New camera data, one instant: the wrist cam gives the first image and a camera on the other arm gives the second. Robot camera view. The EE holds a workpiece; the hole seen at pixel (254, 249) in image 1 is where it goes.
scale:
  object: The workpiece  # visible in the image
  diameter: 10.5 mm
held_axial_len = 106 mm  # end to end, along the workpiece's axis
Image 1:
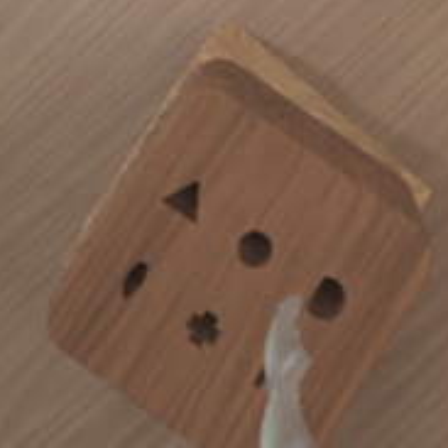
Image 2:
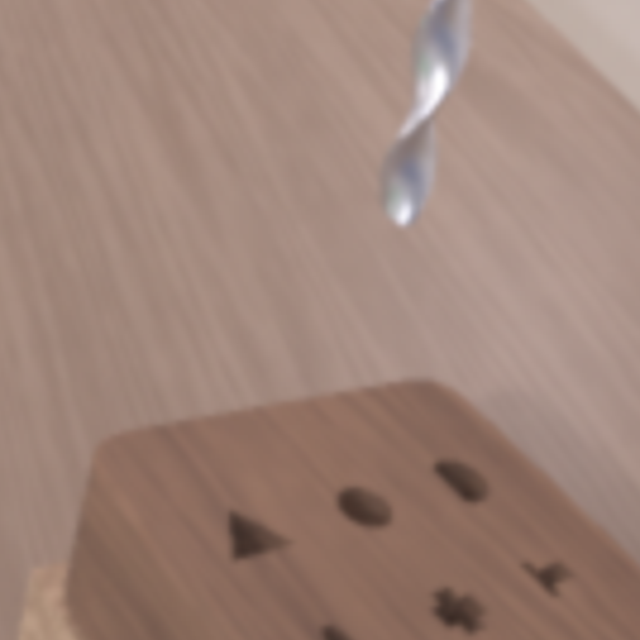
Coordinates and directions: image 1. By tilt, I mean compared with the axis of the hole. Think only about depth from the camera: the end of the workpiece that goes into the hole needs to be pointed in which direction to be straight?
Toward the camera
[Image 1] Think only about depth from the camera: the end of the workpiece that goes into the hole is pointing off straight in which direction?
Away from the camera
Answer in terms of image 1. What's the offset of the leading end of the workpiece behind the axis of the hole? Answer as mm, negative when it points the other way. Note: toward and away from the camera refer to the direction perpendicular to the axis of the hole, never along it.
-18
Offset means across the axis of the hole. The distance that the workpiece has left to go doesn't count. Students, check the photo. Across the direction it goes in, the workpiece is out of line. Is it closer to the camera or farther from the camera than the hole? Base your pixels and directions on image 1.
Closer
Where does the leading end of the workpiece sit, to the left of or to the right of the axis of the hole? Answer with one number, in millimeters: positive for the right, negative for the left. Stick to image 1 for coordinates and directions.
10
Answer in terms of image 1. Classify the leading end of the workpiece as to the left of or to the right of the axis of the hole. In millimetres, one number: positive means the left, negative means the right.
-10
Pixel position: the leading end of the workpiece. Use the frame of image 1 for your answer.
[287, 310]
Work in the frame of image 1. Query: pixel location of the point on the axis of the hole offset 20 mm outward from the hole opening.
[251, 286]
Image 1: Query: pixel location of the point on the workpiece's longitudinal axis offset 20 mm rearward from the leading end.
[287, 359]
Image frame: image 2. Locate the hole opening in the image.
[364, 507]
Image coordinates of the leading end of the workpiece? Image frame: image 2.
[396, 214]
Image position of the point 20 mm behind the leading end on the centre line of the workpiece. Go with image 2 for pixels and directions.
[421, 118]
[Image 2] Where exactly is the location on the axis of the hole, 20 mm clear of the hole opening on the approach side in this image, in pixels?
[396, 433]
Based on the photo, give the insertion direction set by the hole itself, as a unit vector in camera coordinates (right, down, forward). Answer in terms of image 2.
[-0.34, 0.76, 0.56]
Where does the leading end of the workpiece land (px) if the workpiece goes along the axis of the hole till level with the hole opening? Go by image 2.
[308, 446]
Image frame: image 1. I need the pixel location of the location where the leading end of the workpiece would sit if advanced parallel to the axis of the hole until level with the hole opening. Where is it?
[287, 197]
